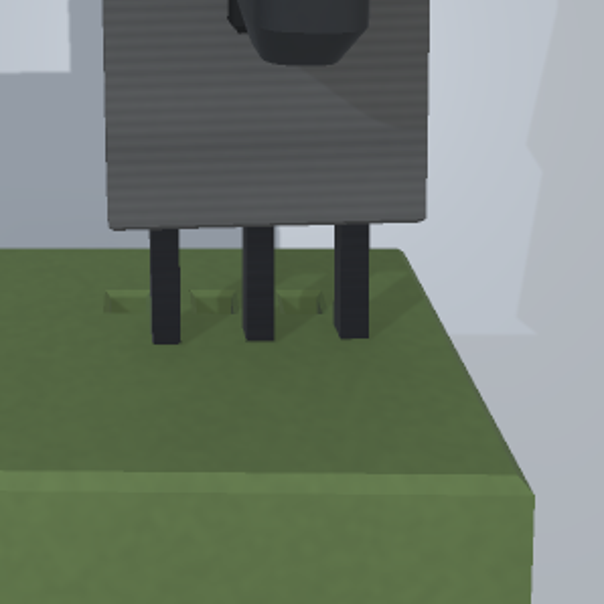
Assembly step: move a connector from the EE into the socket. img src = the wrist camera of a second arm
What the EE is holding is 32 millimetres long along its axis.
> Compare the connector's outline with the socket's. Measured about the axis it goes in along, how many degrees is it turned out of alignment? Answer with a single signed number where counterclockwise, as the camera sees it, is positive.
+3 degrees
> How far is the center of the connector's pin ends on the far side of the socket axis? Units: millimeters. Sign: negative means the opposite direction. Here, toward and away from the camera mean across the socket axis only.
-3.6
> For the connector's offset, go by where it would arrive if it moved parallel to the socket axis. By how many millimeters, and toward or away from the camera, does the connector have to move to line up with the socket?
3.6 mm away from the camera.
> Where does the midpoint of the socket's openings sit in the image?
[214, 301]
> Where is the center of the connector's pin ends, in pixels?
[258, 334]
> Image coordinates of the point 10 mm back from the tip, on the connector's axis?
[257, 157]
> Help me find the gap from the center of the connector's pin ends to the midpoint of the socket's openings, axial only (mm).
0.2
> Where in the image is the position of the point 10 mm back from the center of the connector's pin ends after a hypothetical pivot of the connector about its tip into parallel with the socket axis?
[258, 158]
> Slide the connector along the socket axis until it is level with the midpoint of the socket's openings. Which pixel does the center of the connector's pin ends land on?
[258, 336]
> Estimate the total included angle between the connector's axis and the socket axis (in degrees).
1
